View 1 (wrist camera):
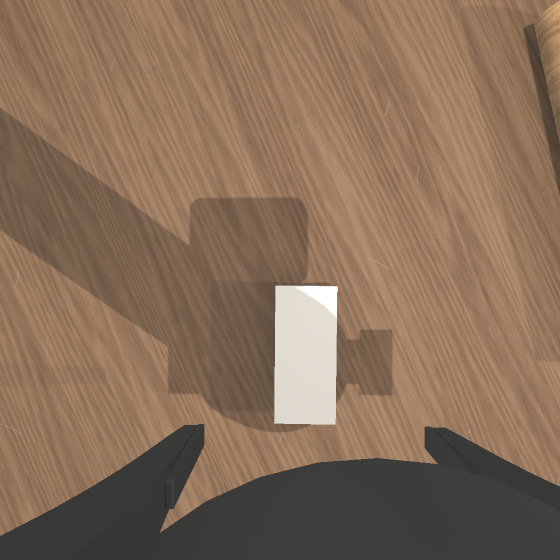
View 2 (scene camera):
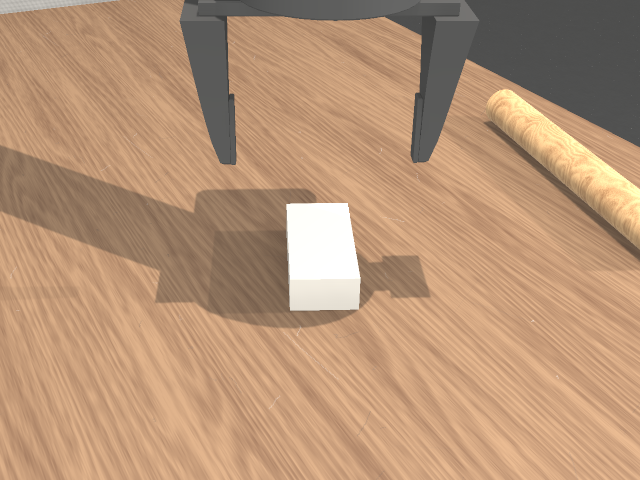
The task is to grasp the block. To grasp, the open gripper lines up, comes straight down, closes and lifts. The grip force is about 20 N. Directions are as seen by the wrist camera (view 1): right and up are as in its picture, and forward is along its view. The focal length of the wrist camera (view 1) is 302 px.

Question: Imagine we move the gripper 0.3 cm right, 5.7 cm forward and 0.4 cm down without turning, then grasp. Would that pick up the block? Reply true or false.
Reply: true
